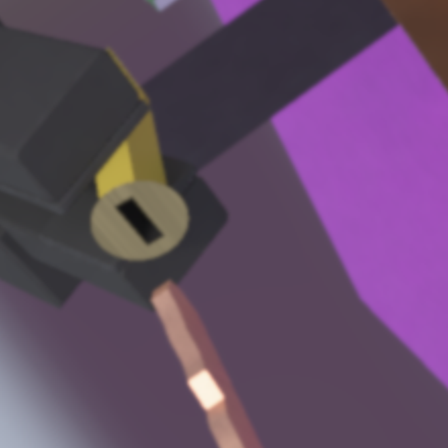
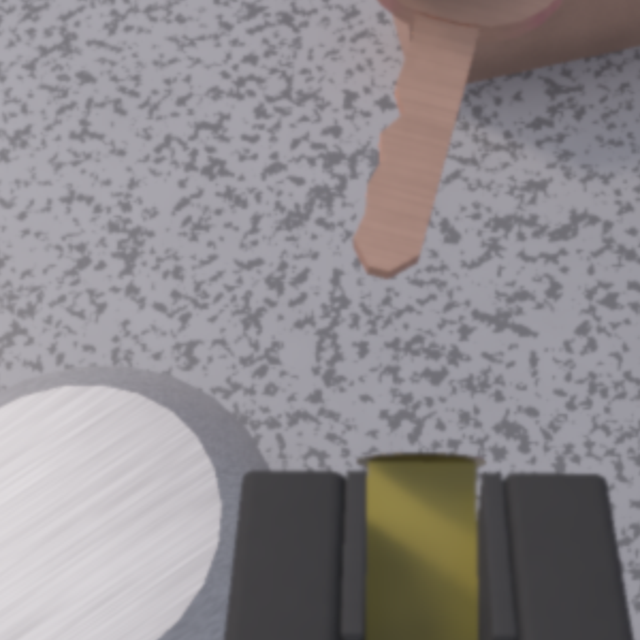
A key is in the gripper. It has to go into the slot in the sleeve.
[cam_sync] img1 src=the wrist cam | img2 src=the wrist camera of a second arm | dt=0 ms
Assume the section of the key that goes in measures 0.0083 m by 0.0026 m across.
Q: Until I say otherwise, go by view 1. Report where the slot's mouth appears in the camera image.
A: (139, 221)
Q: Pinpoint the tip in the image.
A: (166, 289)
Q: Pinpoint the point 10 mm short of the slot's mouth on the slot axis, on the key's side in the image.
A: (147, 265)
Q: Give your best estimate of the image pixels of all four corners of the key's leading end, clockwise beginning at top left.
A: (154, 291), (169, 280), (179, 288), (163, 299)
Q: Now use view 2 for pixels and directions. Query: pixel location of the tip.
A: (378, 272)
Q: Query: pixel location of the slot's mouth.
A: (421, 462)
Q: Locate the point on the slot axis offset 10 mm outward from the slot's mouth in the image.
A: (421, 373)
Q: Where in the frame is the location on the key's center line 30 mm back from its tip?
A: (438, 53)
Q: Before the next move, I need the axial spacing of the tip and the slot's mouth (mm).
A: 22.9 mm
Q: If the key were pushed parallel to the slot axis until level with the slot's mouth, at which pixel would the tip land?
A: (376, 468)
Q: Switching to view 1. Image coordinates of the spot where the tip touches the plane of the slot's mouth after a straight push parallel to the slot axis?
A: (146, 184)
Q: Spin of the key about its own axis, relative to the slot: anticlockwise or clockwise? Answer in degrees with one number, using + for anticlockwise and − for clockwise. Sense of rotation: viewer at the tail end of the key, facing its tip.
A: 2
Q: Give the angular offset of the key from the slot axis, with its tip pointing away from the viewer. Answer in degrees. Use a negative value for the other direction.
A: -10
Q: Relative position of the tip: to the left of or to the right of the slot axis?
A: Right
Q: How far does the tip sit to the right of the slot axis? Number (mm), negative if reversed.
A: 1.9
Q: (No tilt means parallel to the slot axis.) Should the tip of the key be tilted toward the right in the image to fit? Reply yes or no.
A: yes
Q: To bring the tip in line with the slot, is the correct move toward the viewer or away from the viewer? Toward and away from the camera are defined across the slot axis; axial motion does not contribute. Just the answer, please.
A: Away
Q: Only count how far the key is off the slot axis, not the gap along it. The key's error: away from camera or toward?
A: Toward the camera.
